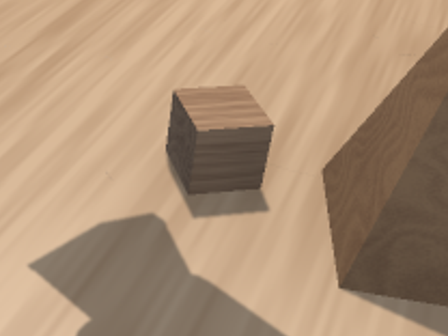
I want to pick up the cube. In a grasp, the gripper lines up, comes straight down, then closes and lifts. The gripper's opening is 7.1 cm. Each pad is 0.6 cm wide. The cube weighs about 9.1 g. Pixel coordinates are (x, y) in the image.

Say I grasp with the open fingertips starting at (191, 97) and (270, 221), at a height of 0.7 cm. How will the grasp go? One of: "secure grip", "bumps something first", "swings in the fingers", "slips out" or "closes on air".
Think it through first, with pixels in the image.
Way in: clear.
The fingers overlap it by 1.8 cm from their tips.
Width at the pads: 2.4 cm
Once gripped, the pads press on it head-on.
Weight: about 9.1 g
Center of mass: (216, 138), 0.4 cm horizontally from the middle of where it's gripped
The pads can hold that.
Answer: secure grip
